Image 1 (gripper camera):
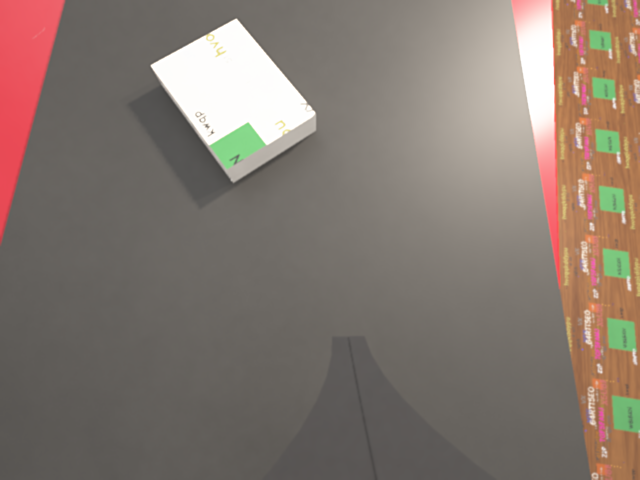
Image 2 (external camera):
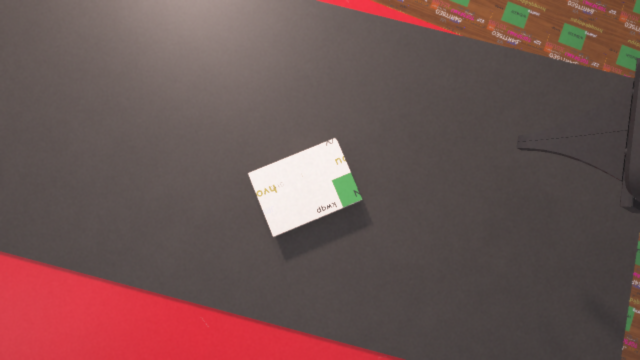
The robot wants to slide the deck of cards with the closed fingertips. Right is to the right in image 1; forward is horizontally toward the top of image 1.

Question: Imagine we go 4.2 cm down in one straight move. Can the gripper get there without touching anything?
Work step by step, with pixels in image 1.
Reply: Path of the gripper's tip: (347, 343) to (339, 346)
Height above the table: 8.8 cm to 4.6 cm
Nothing is in the way.
Answer: Yes.
